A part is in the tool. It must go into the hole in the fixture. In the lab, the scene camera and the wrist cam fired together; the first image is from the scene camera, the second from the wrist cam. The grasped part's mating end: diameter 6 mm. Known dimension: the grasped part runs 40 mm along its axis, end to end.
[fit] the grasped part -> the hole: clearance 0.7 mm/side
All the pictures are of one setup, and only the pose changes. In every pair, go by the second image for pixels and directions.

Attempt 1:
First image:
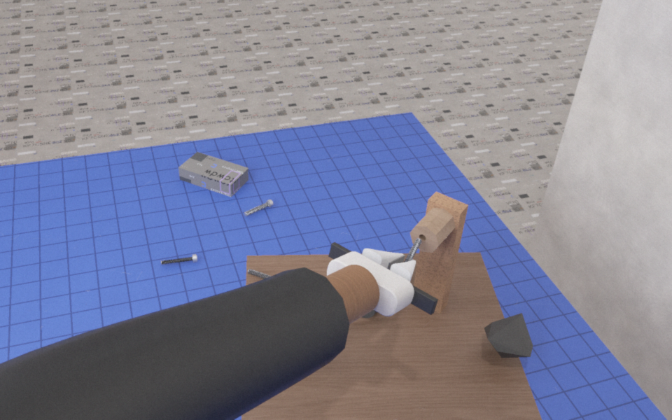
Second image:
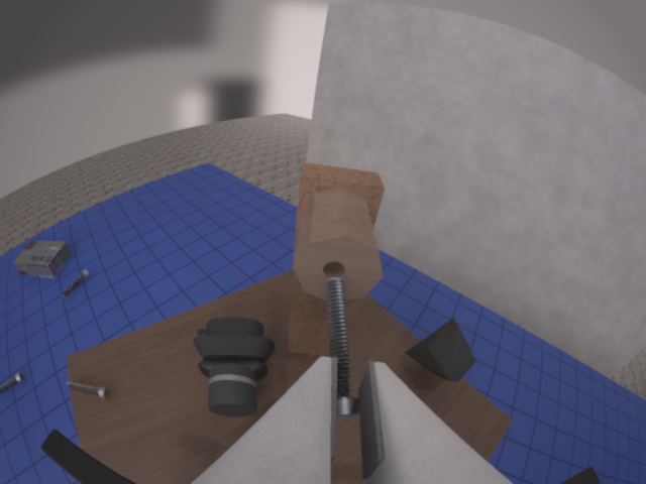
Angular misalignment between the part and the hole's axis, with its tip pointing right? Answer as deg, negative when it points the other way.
-2.0
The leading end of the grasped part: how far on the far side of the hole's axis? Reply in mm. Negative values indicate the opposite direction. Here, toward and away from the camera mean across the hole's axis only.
-1.7
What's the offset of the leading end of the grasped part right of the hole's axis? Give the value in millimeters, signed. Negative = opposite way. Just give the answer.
0.3
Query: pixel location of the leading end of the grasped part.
[335, 281]
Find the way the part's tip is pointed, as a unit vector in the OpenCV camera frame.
[-0.05, -0.84, 0.55]
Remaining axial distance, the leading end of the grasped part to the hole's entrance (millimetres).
7.0 mm

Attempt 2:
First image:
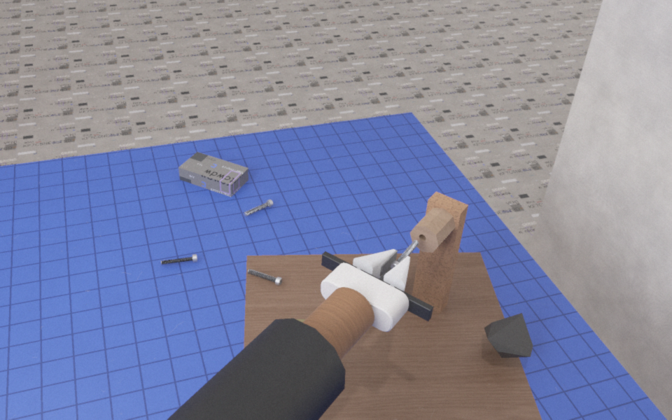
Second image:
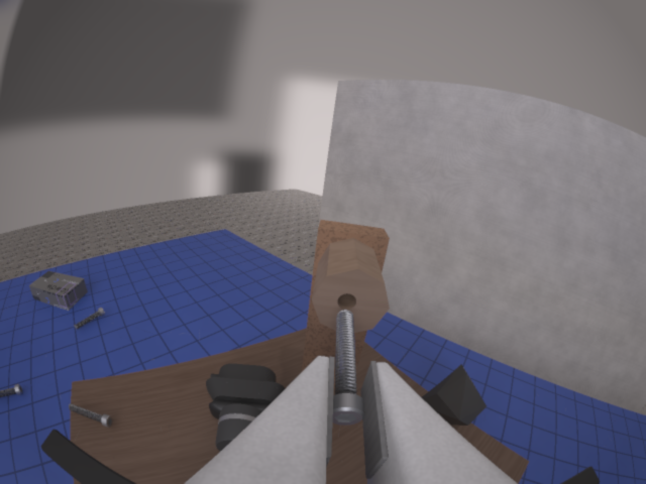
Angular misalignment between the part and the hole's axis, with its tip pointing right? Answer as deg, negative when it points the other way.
0.5
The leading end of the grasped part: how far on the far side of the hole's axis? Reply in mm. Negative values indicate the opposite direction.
-0.9
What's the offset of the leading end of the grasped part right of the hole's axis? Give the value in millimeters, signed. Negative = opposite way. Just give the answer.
-0.9
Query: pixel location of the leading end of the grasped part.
[345, 315]
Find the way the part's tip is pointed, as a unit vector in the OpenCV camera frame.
[0.04, -0.41, 0.91]
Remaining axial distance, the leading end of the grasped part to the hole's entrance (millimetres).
10.6 mm
